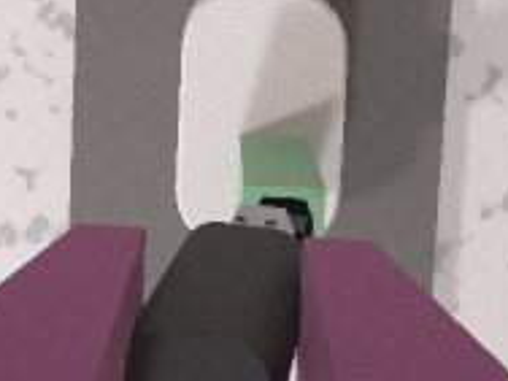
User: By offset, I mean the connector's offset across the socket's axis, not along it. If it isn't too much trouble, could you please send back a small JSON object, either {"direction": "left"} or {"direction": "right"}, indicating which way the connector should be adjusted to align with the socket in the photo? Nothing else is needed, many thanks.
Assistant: {"direction": "right"}
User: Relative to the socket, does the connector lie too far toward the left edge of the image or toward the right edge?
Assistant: It lies too far toward the left edge.
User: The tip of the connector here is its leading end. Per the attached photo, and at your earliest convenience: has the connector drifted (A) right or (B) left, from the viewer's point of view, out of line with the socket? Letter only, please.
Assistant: B
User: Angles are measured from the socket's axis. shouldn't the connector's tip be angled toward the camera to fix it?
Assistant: yes
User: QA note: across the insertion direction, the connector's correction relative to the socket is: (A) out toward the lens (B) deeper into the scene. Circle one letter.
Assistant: B
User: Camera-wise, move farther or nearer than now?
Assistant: Farther
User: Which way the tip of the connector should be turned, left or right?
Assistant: It should be turned to the left.
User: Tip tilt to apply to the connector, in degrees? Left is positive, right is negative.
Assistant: +11°
